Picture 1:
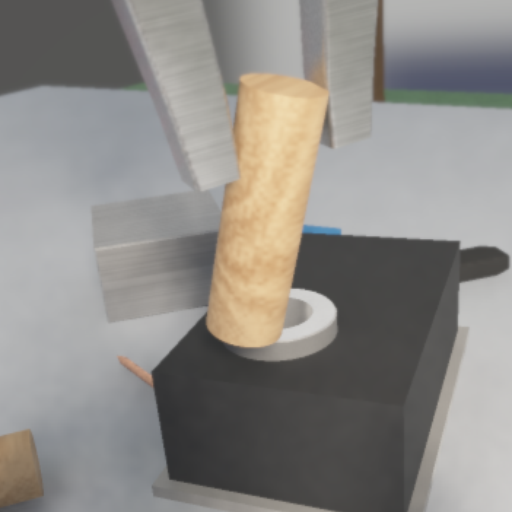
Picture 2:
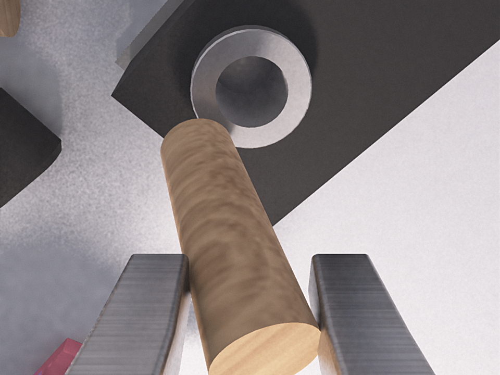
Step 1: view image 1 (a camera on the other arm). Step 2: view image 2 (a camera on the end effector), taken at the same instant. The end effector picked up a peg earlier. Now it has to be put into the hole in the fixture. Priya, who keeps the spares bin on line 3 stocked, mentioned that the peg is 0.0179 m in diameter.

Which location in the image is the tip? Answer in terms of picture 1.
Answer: [244, 325]

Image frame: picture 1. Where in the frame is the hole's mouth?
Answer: [277, 312]

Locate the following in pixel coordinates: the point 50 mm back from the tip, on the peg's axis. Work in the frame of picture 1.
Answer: [279, 115]

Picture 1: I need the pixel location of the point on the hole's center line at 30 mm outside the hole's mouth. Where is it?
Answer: [268, 201]

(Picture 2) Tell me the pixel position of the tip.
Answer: [197, 150]

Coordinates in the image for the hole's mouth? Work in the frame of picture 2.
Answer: [252, 93]

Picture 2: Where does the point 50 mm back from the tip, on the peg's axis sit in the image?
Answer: [255, 324]

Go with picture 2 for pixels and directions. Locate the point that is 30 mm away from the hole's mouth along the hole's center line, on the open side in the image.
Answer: [268, 145]

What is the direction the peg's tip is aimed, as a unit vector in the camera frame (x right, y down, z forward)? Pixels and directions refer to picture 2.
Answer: [-0.28, -0.62, 0.73]

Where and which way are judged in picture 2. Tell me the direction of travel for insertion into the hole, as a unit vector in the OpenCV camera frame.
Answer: [-0.09, -0.51, 0.85]

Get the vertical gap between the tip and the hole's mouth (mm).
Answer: 6 mm

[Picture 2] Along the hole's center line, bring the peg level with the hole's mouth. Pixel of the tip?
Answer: [197, 140]

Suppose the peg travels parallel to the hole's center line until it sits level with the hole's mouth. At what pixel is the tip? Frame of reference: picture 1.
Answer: [246, 347]

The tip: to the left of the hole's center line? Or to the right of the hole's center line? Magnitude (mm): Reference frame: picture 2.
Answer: Left, 15 mm

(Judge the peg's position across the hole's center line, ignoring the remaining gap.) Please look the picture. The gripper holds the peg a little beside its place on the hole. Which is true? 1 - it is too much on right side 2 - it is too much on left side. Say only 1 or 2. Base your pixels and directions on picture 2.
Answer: 2

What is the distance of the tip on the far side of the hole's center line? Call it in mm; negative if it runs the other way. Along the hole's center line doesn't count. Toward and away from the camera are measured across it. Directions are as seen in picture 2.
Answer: 11

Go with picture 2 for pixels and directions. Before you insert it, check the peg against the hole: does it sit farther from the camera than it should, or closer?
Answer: Farther

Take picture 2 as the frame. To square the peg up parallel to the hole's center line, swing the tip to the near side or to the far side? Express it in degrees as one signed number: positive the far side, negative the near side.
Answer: 10

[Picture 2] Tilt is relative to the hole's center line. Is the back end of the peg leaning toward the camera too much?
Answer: No

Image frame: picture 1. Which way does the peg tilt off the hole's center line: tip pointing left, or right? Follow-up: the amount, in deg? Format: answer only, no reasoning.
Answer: Left, 13 degrees

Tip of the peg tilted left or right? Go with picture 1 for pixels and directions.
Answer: Left
